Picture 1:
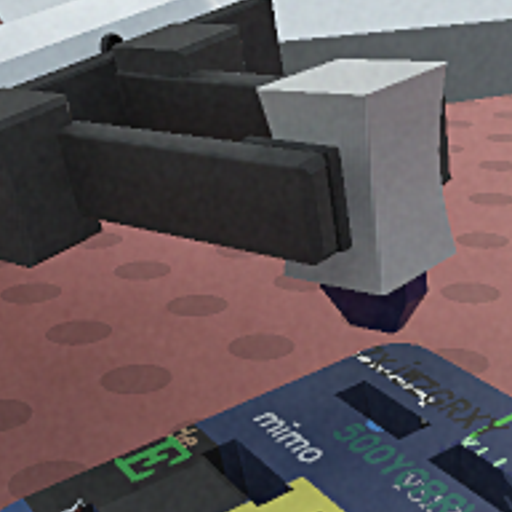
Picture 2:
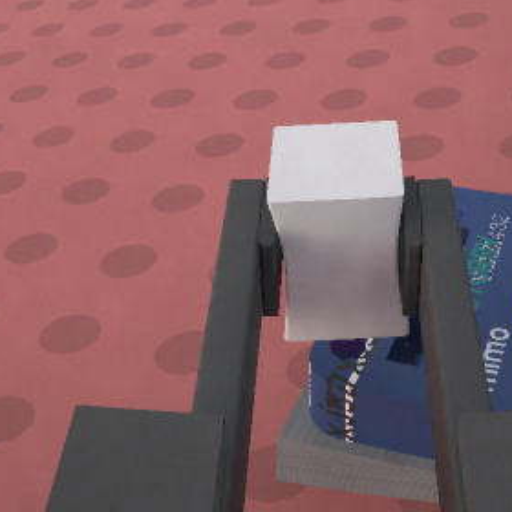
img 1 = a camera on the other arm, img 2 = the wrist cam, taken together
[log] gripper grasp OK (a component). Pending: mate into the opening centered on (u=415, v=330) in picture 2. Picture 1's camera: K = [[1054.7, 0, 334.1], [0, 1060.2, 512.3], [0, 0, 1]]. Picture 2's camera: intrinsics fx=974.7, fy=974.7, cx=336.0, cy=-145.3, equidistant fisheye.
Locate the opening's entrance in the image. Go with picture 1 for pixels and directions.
x=381, y=408
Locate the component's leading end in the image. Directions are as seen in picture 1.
x=376, y=326
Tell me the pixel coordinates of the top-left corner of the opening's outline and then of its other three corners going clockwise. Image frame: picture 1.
x=333, y=394, x=365, y=380, x=431, y=424, x=398, y=440
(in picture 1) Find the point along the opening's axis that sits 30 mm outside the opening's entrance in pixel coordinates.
x=355, y=207
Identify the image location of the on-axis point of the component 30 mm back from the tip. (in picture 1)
x=356, y=121
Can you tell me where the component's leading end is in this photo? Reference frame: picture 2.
x=349, y=340
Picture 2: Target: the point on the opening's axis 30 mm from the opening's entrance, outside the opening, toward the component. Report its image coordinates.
x=423, y=188
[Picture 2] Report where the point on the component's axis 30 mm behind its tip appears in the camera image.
x=337, y=193
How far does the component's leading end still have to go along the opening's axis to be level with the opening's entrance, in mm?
5.9 mm
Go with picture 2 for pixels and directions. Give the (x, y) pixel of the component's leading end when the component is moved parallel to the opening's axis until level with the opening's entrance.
x=349, y=366
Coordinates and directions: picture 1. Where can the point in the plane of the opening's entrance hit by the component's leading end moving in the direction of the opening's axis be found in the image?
x=380, y=360
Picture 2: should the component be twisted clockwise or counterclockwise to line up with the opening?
clockwise
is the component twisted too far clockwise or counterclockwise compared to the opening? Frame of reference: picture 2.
counterclockwise
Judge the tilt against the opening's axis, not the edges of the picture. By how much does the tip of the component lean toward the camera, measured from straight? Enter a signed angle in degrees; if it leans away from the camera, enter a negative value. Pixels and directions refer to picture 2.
-2°
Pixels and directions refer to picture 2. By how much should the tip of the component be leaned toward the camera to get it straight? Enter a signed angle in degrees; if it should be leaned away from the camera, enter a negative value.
2°
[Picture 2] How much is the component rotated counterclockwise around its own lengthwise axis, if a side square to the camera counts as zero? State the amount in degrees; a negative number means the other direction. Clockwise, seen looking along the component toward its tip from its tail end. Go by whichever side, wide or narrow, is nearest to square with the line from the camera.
-2
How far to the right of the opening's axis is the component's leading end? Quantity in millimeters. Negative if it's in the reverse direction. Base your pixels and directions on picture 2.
-10.7
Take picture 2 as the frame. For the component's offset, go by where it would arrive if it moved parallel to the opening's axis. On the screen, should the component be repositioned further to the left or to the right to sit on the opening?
It should be repositioned further to the right.
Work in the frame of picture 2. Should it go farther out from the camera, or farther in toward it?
Farther out from the camera, 9.3 mm.
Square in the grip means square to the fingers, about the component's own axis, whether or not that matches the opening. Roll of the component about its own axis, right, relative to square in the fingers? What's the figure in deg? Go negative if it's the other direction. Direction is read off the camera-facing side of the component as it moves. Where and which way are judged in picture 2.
0
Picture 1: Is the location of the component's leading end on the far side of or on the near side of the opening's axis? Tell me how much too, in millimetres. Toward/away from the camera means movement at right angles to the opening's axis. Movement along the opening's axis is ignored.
Far side, 14.1 mm
